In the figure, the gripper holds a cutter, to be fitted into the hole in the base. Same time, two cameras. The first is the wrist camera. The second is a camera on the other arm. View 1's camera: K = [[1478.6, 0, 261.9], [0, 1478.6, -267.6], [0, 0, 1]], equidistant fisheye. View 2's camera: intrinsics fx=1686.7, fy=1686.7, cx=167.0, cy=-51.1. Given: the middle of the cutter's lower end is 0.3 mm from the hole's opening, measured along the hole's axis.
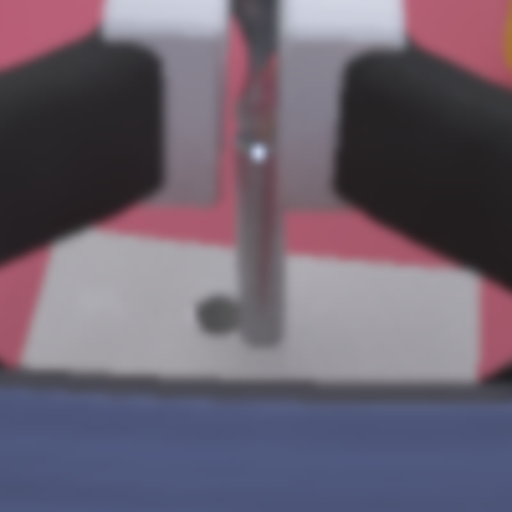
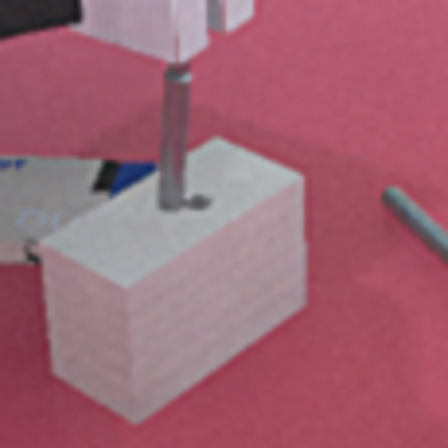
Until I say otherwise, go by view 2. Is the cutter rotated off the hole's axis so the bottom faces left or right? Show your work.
Bottom at (170, 206)
20 mm back along its center line: (176, 103)
If it were straight, that would be at (163, 101)
The difference has a component of 12.9 px right
At about 6.23 px/mm, that's 12.9 / 6.23 = 2.1 mm
Its top leans asin(2.1 / 20) = 6° that way, so its bottom points left
Answer: Left
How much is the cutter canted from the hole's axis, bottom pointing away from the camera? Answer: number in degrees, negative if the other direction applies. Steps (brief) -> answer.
Bottom at (170, 206)
20 mm back along its center line: (176, 103)
If it were straight, that would be at (163, 101)
The difference has a component of 2.3 px towards the camera
At about 3.07 px/mm, that's 2.3 / 3.07 = 0.7 mm
Its top leans asin(0.7 / 20) = 2° that way, so its bottom points away from the camera
Answer: +2
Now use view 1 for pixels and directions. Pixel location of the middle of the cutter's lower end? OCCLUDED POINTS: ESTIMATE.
(262, 334)
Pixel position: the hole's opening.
(219, 314)
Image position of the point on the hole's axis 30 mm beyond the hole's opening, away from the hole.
(221, 101)
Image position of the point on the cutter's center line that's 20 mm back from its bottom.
(259, 184)
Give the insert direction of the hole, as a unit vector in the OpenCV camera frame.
[-0.03, 0.85, 0.53]
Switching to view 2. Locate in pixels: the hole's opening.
(197, 201)
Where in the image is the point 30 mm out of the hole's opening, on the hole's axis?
(187, 41)
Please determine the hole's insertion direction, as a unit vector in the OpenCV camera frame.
[0.06, 0.91, 0.41]
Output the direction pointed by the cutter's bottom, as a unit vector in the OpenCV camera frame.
[-0.05, 0.90, 0.44]
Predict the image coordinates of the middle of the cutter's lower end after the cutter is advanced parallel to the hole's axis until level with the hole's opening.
(170, 208)
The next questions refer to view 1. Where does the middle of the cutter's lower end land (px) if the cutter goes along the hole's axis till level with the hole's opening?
(262, 336)
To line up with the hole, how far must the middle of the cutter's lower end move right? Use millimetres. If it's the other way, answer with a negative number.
-4.1
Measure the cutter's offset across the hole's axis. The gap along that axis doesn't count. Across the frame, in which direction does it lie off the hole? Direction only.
right
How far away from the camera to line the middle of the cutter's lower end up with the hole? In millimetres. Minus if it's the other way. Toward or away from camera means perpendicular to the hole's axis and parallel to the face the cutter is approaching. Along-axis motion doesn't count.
+2.5
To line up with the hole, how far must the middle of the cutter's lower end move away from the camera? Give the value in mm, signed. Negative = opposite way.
+2.5
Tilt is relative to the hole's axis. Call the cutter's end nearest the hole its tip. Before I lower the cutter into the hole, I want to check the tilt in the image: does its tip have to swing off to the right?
No
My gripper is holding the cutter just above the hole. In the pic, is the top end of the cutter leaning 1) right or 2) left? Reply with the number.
2
